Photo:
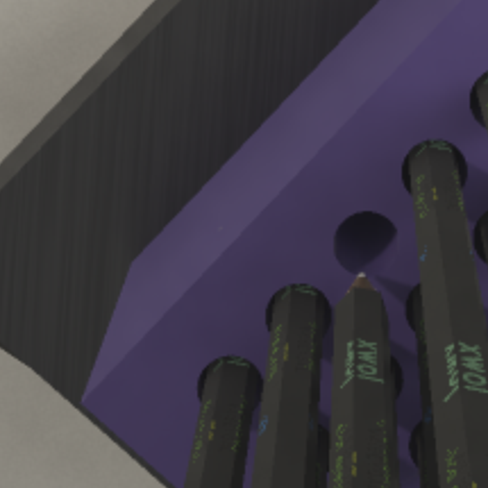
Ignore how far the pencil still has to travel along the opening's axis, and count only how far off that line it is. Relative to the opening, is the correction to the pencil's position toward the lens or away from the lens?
Toward the lens
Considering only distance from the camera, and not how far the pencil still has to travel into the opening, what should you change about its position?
Move it closer to the camera
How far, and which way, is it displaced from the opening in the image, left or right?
0.8 mm left
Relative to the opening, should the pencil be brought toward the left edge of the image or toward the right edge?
It should be brought toward the right edge.
